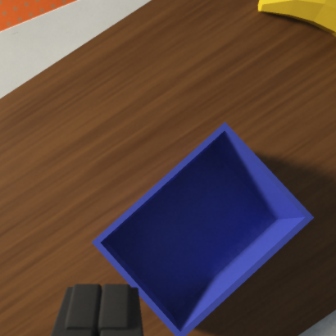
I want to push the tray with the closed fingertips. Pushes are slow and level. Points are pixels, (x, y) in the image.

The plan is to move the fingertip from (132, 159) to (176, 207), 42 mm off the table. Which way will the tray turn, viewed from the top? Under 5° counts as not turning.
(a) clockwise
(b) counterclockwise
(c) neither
c
